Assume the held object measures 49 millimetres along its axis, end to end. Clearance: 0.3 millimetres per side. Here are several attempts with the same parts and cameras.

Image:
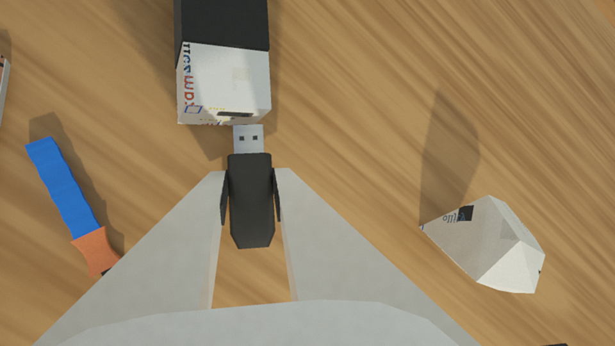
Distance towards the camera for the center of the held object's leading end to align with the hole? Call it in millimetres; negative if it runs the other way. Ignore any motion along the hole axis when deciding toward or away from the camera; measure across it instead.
2.6

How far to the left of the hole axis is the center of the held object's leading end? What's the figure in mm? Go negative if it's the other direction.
-4.9

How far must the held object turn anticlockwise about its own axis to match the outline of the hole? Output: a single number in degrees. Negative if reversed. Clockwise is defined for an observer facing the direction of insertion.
-17

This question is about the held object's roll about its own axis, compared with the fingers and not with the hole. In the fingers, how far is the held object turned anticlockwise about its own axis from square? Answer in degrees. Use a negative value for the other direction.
0

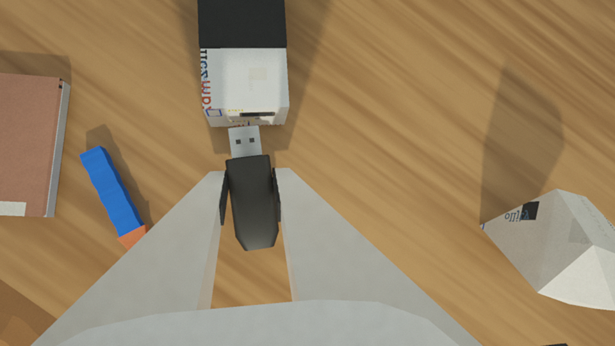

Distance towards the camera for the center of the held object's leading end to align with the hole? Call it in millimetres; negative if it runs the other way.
-0.3

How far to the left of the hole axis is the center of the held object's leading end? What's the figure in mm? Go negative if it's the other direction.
5.8

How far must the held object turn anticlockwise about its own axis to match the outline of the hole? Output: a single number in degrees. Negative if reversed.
-1

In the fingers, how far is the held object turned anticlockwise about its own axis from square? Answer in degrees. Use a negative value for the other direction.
0
